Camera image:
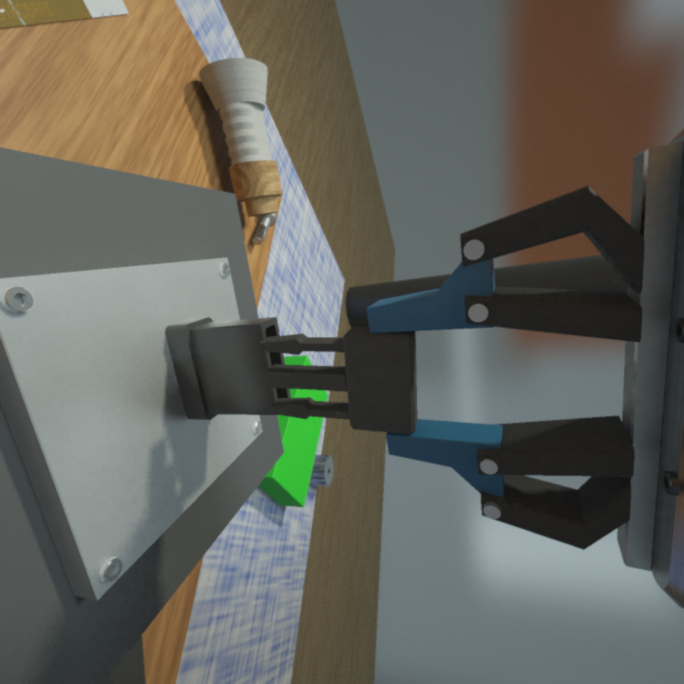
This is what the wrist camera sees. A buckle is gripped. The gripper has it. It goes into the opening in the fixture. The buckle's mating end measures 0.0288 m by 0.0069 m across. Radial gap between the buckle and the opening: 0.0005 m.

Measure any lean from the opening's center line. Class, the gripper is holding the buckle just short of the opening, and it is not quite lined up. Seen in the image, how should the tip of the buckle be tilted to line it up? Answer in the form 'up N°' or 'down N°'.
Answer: down 3.6°

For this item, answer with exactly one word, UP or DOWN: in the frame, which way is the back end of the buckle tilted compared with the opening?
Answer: DOWN

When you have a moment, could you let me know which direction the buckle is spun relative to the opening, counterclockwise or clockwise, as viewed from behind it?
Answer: Counterclockwise

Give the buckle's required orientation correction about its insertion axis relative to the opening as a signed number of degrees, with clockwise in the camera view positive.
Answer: 2.3°

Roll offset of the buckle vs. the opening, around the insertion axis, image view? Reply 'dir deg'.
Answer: ccw 2.3

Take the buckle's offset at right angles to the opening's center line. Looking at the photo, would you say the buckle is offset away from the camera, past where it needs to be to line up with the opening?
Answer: No

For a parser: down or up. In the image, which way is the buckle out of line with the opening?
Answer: down

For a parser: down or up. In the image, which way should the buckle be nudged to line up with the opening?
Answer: up

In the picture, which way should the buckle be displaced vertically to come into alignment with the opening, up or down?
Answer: Up
